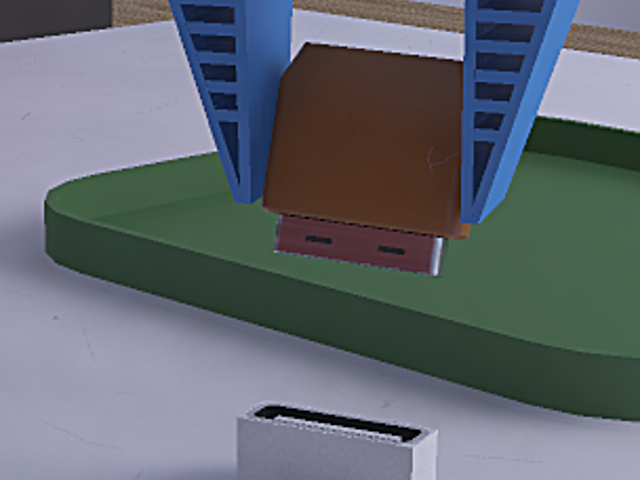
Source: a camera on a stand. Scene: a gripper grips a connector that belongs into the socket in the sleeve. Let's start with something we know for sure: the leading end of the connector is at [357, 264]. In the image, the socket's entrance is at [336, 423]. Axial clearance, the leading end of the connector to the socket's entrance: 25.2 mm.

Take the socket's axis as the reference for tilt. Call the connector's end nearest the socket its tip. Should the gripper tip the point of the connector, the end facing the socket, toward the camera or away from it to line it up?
Away from it
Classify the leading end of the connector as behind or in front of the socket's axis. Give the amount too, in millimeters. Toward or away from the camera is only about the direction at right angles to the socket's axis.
5.1 mm behind
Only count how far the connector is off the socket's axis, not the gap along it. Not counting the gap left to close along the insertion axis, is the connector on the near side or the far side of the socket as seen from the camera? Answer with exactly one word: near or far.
far
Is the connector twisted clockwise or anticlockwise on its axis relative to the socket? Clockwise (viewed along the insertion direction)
anticlockwise
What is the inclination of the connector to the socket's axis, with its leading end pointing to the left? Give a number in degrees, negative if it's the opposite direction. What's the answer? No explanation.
+7.2
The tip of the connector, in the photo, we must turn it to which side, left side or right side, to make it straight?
right
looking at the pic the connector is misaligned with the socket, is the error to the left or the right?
to the right
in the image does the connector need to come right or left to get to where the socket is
left
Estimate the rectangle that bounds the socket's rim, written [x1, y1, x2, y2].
[249, 404, 425, 443]
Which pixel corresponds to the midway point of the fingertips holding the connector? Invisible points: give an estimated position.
[369, 200]
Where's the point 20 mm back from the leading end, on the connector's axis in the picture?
[377, 139]
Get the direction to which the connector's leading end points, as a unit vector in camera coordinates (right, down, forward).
[-0.15, 0.98, 0.12]
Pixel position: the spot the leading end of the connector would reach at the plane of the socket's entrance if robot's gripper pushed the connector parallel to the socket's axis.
[352, 413]
